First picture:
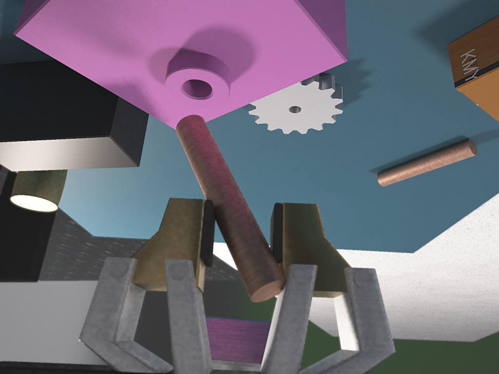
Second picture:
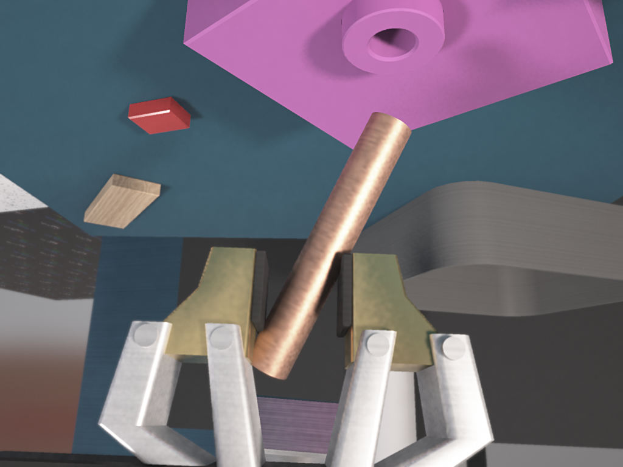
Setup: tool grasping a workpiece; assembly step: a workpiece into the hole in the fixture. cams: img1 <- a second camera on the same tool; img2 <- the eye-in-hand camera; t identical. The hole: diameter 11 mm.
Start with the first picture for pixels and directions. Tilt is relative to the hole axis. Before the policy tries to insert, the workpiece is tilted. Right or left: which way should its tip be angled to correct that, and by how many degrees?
Right, 23 degrees
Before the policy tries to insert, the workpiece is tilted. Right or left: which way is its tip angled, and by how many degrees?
Left, 23 degrees
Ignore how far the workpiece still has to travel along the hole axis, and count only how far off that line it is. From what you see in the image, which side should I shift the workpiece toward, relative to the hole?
The right
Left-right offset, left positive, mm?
0.6 mm
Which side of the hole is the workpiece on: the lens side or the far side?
the lens side
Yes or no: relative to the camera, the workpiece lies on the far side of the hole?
No
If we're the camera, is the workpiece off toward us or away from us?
toward us
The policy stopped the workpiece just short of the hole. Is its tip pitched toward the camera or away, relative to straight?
Its tip is pitched away from the camera.
